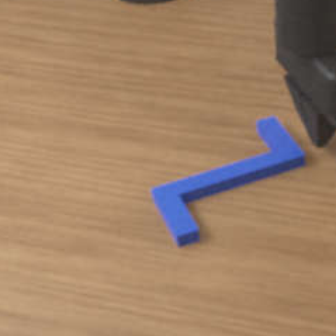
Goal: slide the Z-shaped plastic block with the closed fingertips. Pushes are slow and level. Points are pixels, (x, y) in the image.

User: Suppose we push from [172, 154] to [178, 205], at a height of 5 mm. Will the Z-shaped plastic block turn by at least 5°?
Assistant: Yes.

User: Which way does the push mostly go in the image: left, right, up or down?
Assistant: down
